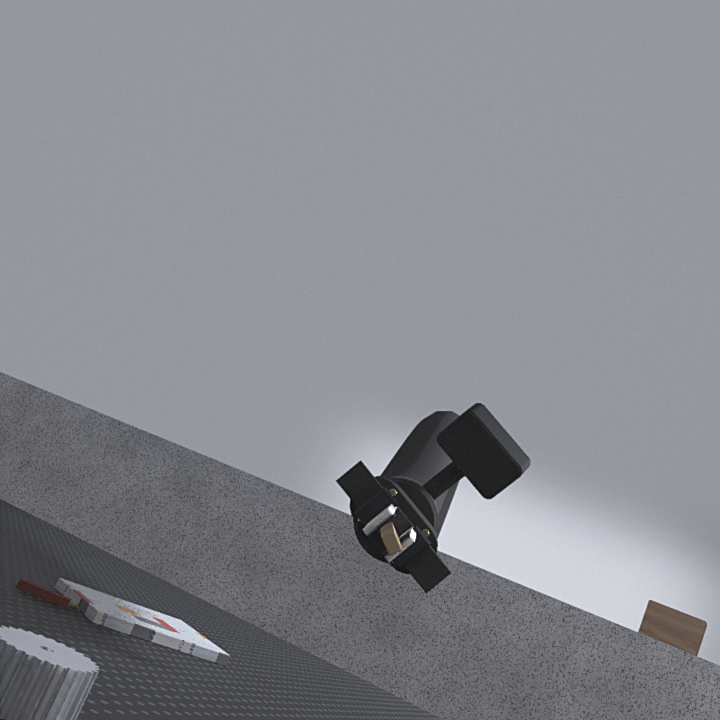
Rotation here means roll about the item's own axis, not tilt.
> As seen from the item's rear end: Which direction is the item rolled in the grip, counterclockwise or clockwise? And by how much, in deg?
Counterclockwise, 17 deg
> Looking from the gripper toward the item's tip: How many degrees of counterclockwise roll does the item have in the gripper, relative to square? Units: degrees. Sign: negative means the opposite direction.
17
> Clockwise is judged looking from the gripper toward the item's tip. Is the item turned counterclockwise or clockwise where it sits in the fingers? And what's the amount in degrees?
Counterclockwise, 17 deg
